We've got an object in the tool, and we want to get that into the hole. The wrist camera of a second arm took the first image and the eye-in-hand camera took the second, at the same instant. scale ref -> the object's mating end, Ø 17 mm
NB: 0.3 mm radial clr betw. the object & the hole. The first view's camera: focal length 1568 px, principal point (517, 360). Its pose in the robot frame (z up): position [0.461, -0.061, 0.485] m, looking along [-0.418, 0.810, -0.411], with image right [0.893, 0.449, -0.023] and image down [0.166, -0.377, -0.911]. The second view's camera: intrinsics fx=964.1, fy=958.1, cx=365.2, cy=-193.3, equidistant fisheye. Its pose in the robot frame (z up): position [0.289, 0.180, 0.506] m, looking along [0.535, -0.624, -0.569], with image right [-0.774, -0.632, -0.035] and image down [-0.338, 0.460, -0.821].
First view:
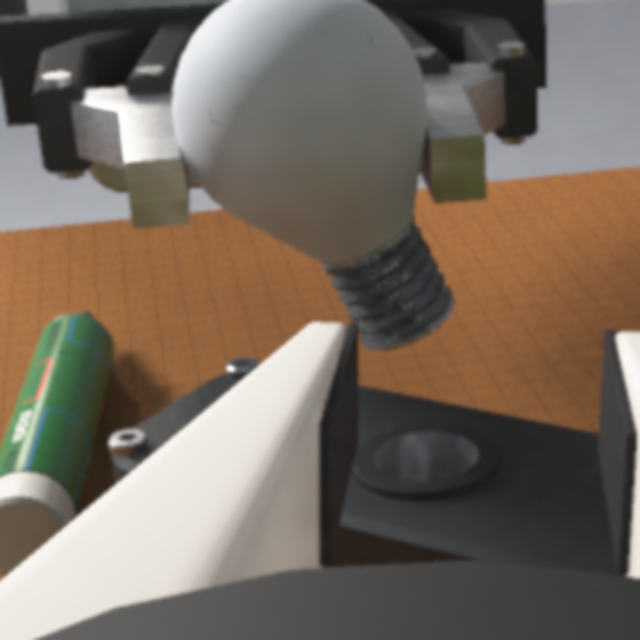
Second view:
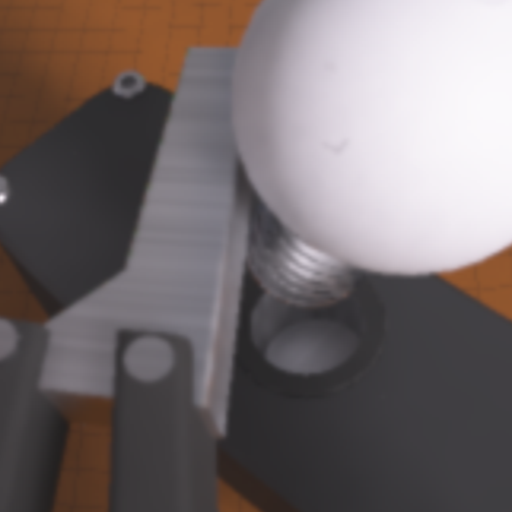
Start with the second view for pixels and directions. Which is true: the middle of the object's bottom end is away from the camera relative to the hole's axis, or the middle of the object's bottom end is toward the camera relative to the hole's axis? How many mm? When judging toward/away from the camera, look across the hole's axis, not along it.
toward, 0.6 mm
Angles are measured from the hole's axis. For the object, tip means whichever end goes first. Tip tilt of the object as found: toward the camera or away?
As found, the tip is tilted 6° away from the camera.
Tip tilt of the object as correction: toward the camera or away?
As correction, the tip should be tilted 6° toward the camera.
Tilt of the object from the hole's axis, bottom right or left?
left
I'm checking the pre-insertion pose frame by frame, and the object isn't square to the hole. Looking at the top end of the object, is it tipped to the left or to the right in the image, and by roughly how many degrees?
To the right, about 21°
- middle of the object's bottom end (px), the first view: (410, 323)
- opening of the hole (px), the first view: (425, 455)
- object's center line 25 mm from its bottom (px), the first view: (342, 190)
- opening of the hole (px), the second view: (307, 323)
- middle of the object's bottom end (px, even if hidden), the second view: (302, 255)
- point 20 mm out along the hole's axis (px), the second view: (295, 266)
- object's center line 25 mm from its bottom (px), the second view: (365, 165)
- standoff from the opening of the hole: 24.0 mm
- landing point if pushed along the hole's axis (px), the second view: (315, 325)
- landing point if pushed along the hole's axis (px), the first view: (417, 455)
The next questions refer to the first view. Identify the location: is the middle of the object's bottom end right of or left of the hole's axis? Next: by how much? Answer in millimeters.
left, 1.4 mm
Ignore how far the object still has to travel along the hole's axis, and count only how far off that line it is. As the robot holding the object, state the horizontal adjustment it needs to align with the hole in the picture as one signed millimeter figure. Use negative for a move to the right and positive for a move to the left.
-1.4 mm
